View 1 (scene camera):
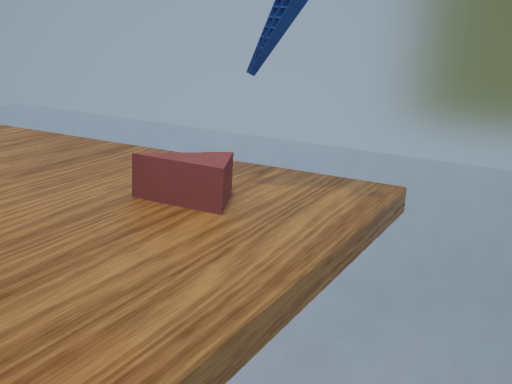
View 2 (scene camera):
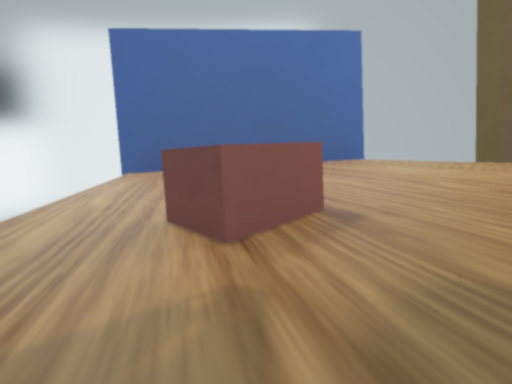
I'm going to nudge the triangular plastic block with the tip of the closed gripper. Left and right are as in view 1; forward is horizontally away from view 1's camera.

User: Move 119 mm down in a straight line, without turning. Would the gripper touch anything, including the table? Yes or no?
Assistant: Yes
